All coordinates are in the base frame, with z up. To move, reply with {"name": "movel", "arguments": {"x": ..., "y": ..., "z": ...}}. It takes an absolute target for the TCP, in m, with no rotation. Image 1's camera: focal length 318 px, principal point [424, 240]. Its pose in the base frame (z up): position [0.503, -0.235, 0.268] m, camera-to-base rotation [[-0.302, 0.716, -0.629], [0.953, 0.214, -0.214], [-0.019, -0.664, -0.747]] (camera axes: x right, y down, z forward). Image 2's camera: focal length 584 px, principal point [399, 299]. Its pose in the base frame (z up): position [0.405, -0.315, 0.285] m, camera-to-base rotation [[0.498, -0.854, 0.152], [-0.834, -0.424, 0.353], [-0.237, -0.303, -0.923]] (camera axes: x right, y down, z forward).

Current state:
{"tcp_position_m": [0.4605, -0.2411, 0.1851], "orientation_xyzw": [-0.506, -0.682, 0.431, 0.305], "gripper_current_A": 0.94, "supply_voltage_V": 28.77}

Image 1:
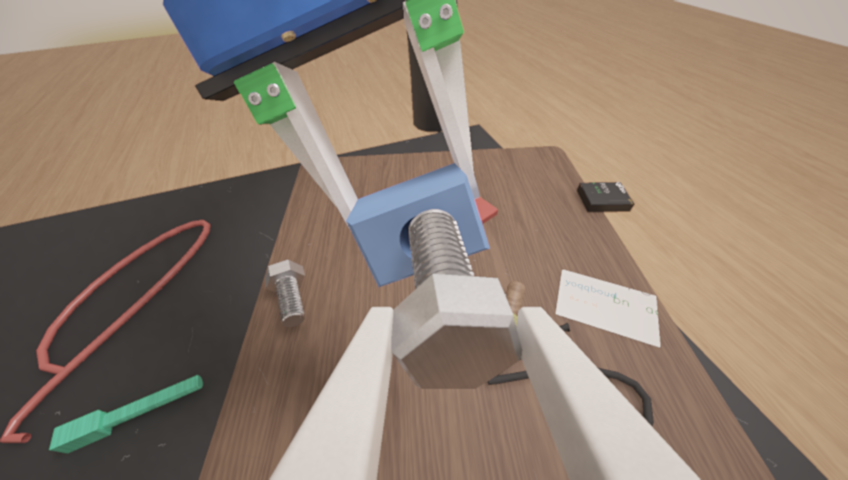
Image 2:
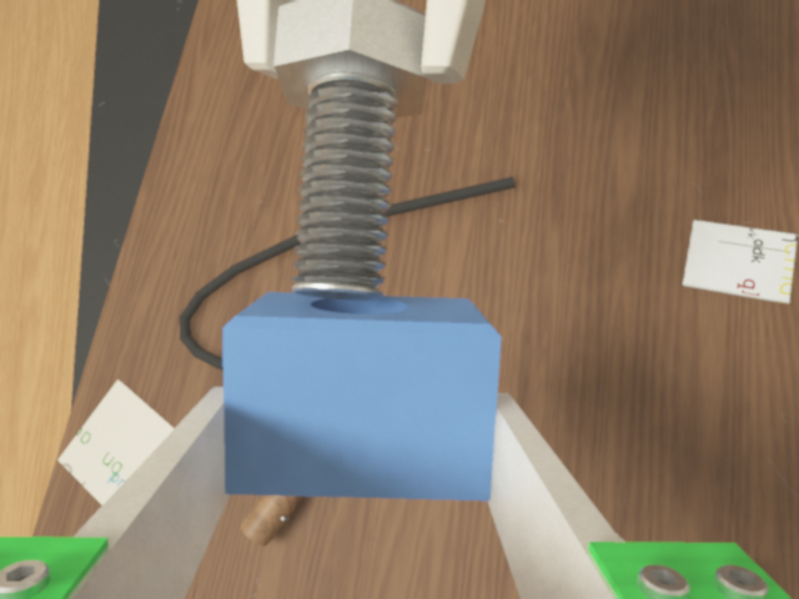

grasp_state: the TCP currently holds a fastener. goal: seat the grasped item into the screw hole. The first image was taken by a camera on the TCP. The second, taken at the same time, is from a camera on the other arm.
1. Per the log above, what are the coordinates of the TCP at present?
[0.4605, -0.2411, 0.1851]
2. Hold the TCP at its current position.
{"name": "movel", "arguments": {"x": 0.4605, "y": -0.2411, "z": 0.1851}}
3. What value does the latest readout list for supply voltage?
28.77 V
